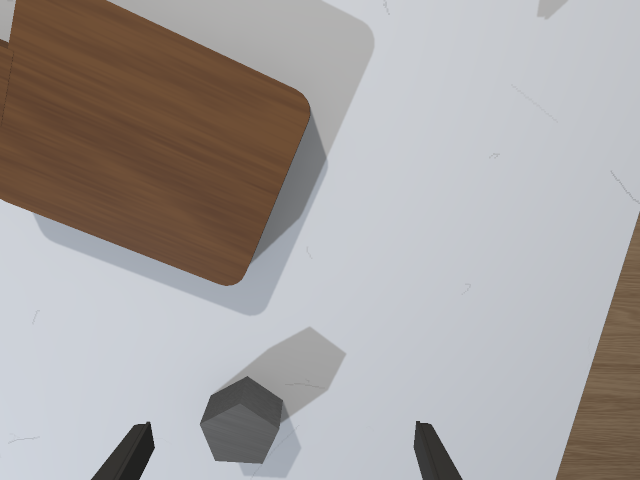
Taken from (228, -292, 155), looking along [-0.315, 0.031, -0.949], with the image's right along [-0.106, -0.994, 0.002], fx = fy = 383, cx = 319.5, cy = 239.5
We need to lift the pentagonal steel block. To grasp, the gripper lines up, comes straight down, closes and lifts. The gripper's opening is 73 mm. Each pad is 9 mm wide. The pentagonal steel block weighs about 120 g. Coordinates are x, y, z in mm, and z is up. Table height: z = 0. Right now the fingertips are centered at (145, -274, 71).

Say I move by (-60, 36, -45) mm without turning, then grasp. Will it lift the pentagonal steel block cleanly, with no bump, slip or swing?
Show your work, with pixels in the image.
Open fingertips: (148, 466) and (313, 465)
Their height above the table: 26 mm
Way in: clear.
Between the pads: nothing. They close 8 mm short of it.
Answer: No.
